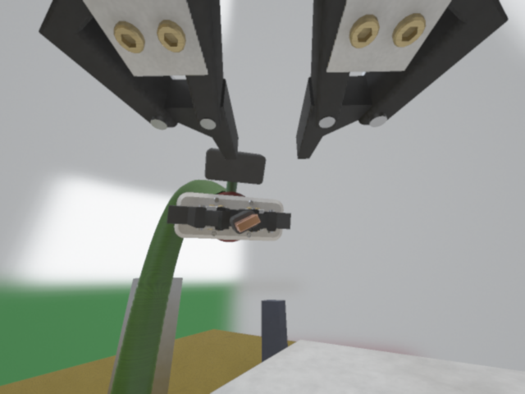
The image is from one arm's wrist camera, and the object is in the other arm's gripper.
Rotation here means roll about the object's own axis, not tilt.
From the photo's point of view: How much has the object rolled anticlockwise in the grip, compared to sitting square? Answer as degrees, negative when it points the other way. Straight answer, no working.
+29
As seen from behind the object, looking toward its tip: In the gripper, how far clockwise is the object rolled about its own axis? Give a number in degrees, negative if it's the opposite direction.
+29
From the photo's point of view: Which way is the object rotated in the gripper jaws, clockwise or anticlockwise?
anticlockwise
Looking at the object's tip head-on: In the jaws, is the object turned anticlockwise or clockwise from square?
anticlockwise
